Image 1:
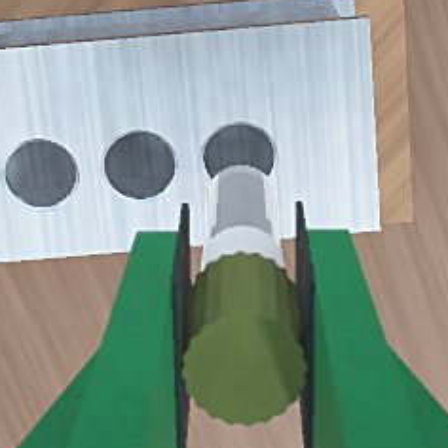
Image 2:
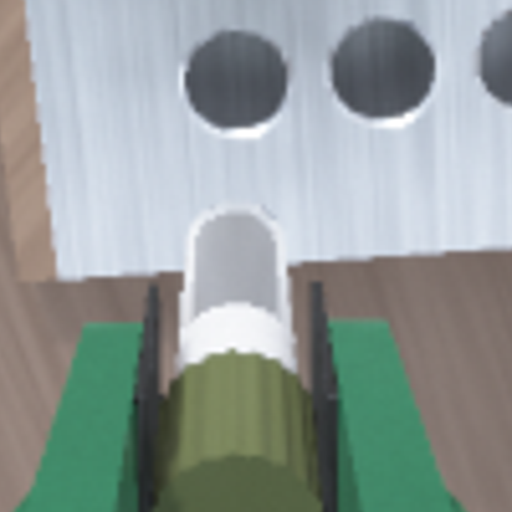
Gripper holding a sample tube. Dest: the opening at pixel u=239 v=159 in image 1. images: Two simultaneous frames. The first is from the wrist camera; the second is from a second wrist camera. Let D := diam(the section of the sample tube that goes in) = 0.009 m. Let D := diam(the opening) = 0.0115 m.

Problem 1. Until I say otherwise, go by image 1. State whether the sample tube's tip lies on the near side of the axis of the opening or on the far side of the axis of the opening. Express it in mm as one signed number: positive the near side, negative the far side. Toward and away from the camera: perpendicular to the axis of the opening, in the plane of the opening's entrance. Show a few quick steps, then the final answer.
Image 1: leading end at (241, 195), opening at (239, 159)
Image 2: leading end at (235, 242), opening at (236, 83)
Let g be the gap along the axis, d the offset away from image 1's camera, and s the offset to the right in image 1
s ≈ 0.0 mm
In image 1 it looks 4.7 mm out along the axis: 0.36 g + 0.93 d = 4.7
In image 2 it looks 14.5 mm out along the axis: 0.28 g - 0.96 d + 0.08 s = 14.5
Solving: g = 29.7 mm, d = -6.4 mm
Answer: +6.4
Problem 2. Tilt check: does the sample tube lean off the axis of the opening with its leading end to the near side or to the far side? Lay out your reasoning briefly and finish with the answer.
Leading end at (241, 195)
30 mm back along its center line: (243, 300)
If it were straight, that would be at (247, 310)
The difference has a component of 10.5 px to the near side
At about 8.77 px/mm, that's 10.5 / 8.77 = 1.2 mm
Its rear end leans asin(1.2 / 30) = 2° that way, so its leading end points to the far side
Answer: far side
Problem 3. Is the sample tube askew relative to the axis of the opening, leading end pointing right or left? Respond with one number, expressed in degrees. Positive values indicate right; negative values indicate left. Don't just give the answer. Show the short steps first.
Leading end at (241, 195)
30 mm back along its center line: (243, 300)
If it were straight, that would be at (247, 310)
The difference has a component of 3.5 px left
At about 9.74 px/mm, that's 3.5 / 9.74 = 0.4 mm
Its rear end leans asin(0.4 / 30) = 1° that way, so its leading end points right
Answer: +1
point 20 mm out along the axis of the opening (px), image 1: (241, 210)
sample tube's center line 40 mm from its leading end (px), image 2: (237, 497)
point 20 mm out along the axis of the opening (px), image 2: (234, 140)
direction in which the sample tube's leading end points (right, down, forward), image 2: [0.01, -0.30, 0.95]
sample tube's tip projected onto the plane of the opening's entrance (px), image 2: (238, 140)
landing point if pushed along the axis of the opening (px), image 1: (237, 120)
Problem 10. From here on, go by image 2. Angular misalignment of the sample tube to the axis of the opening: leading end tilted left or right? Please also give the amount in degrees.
left, 1 deg
